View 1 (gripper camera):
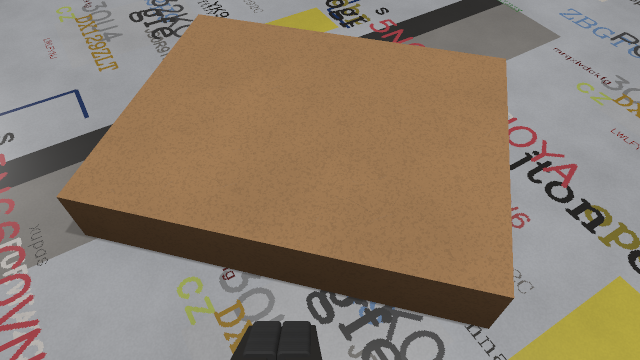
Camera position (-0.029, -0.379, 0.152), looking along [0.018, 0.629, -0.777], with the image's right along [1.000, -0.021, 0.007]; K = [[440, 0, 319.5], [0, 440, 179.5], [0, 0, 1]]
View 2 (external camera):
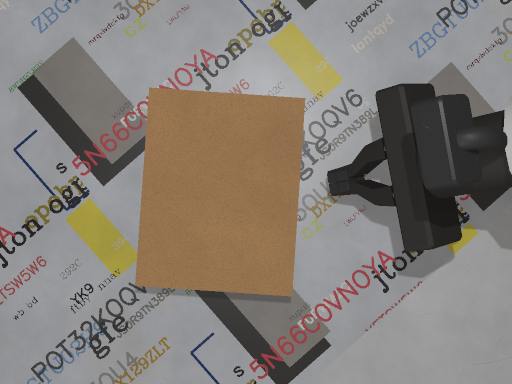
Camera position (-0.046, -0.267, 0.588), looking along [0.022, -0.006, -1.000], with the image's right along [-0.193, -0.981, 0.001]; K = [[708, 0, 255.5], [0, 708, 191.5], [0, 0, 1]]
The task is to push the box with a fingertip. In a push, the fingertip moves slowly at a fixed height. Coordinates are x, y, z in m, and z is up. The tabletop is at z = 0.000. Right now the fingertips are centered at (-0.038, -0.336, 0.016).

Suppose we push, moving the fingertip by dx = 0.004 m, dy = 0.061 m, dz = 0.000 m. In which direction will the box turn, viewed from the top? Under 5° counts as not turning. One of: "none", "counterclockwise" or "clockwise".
none
